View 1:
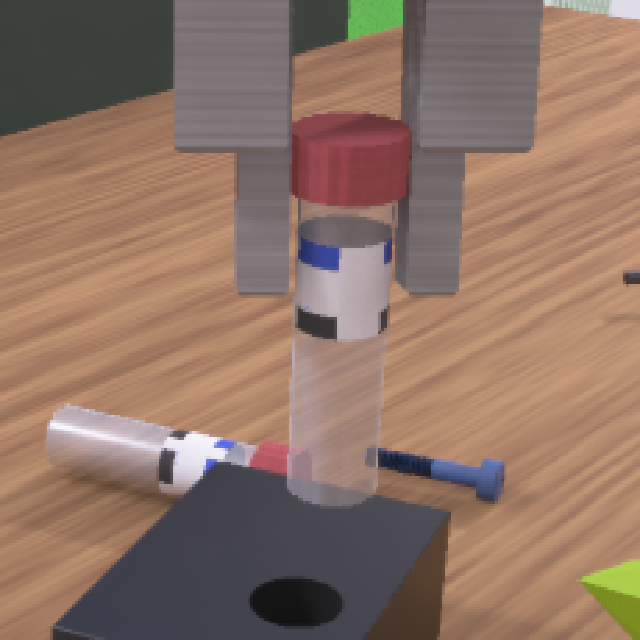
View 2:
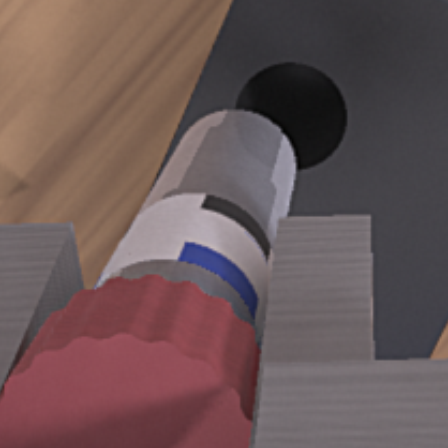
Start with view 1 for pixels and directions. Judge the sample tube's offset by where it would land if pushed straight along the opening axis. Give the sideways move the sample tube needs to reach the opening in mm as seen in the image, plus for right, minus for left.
-5.9 mm
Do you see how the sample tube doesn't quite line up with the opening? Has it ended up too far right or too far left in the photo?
It's ended up too far right.
